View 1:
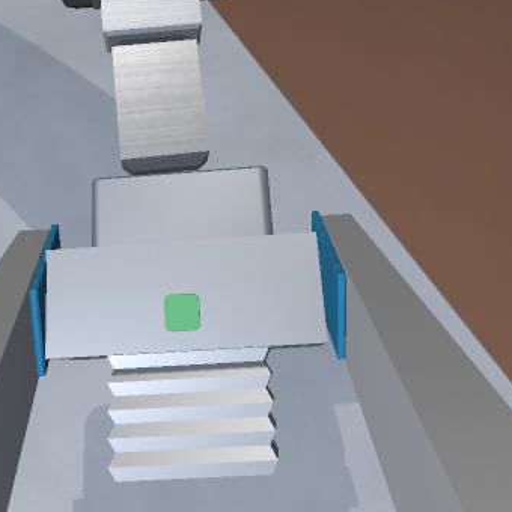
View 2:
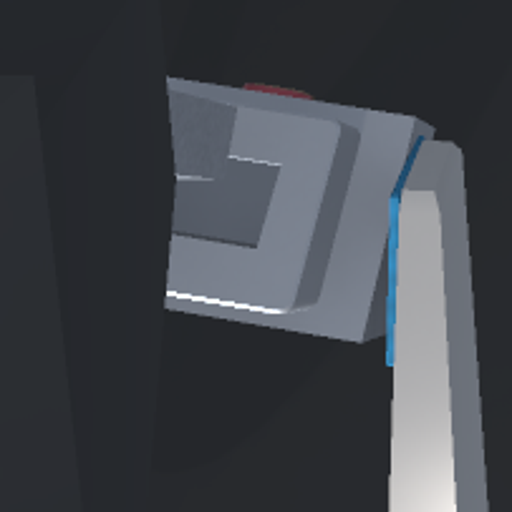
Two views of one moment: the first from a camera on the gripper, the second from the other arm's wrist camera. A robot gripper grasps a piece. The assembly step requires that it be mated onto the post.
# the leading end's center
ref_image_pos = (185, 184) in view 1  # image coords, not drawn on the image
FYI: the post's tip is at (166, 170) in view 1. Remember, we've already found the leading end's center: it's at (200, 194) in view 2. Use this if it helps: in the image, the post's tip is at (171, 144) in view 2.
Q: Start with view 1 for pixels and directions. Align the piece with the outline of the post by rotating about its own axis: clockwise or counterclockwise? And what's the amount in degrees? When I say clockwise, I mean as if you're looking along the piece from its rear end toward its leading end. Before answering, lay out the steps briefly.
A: Across its leading end, its midline runs from (103, 191) to (268, 178)
Matched to the post, that would run from (101, 188) to (267, 181)
So it's rolled about 8° counterclockwise
Final answer: 8° clockwise

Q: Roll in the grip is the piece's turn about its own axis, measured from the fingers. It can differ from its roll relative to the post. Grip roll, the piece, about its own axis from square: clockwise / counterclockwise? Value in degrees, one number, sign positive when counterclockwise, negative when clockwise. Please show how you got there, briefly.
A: Across its leading end, its midline runs from (103, 191) to (268, 178)
Square in the fingers, that would run from (101, 189) to (268, 180)
So it's rolled about 6° counterclockwise
Final answer: 6

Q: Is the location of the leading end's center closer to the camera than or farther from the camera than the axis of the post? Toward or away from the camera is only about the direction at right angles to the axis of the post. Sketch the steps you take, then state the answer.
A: View 1: leading end at (185, 184), post at (166, 170)
View 2: leading end at (200, 194), post at (171, 144)
Let g be the gap along the axis, d the offset away from view 1's camera, and s the offset to the right in view 1
s ≈ 2.4 mm
In view 1 it looks 2.2 mm out along the axis: 0.97 g + 0.22 d = 2.2
In view 2 it looks 3.8 mm across the axis (down is positive): -0.99 d - 0.1 s = 3.8
Solving: g = 3.2 mm, d = -4.1 mm
Final answer: Closer

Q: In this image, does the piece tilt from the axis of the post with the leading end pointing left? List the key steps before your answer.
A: Leading end at (185, 184)
30 mm back along its center line: (196, 422)
If it were straight, that would be at (210, 420)
The difference has a component of 14.2 px left
At about 8.0 px/mm, that's 14.2 / 8.0 = 1.8 mm
Its rear end leans asin(1.8 / 30) = 3° that way, so its leading end points right
Final answer: No

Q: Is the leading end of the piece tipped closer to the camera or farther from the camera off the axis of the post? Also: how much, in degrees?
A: 1° farther
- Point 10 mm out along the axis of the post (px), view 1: (173, 240)
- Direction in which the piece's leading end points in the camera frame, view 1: [-0.05, -0.93, 0.36]
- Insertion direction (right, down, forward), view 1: [-0.11, -0.93, 0.35]
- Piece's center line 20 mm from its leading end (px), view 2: (263, 201)
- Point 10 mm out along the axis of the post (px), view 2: (214, 151)
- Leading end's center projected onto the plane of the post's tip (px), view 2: (185, 193)
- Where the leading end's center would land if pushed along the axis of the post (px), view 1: (182, 162)

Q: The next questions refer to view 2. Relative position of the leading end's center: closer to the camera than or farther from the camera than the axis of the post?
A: Closer

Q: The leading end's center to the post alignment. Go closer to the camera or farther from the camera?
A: Farther
